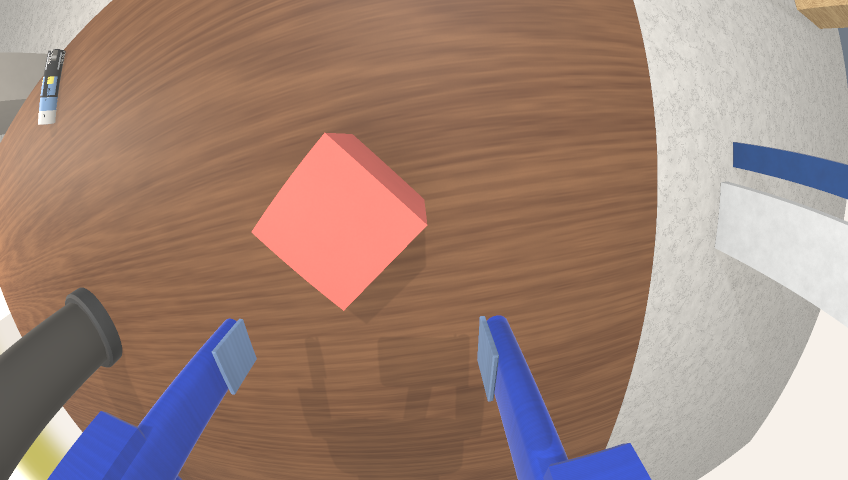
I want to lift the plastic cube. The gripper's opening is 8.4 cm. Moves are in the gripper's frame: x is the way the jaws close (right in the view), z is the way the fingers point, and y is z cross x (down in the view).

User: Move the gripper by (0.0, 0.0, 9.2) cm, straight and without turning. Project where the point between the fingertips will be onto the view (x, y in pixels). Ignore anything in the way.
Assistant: (382, 250)

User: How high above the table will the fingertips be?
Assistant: -1.1 cm

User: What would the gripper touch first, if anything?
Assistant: The table

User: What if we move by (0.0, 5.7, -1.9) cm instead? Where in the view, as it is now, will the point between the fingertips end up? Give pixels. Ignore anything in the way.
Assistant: (373, 475)

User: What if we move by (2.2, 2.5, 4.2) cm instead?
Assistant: (421, 331)
